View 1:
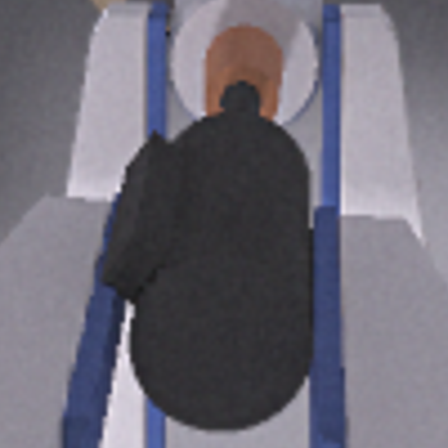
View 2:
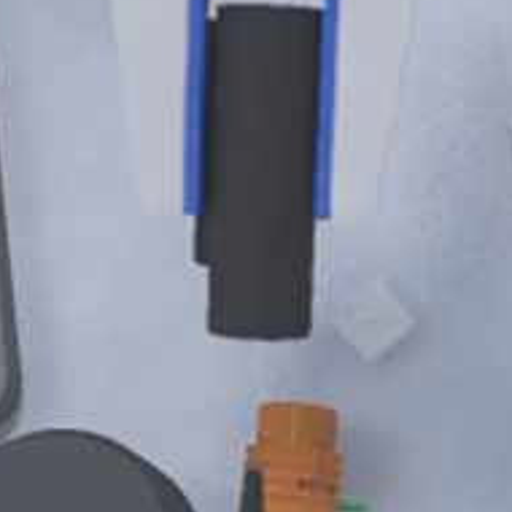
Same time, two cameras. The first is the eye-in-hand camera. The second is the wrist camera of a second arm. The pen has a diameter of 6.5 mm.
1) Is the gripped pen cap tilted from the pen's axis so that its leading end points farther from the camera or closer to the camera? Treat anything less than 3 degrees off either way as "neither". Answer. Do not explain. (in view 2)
neither

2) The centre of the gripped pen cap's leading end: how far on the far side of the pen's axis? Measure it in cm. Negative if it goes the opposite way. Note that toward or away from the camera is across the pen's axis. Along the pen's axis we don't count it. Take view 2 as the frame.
0.00

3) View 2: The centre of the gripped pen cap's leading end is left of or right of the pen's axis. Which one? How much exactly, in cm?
0.00 cm
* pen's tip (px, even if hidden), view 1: (238, 129)
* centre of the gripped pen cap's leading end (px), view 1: (234, 184)
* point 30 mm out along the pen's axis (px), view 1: (228, 256)
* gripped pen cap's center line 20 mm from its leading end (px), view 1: (226, 276)
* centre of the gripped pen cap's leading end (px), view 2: (258, 334)
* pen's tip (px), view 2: (253, 470)
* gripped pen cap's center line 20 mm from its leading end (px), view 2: (265, 135)
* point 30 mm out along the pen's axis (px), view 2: (264, 177)
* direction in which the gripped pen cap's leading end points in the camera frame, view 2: [-0.04, 0.98, 0.19]
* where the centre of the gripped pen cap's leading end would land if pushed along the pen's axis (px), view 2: (253, 470)
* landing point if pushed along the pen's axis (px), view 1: (239, 129)

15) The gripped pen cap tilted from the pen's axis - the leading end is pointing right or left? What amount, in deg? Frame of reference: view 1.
0 degrees
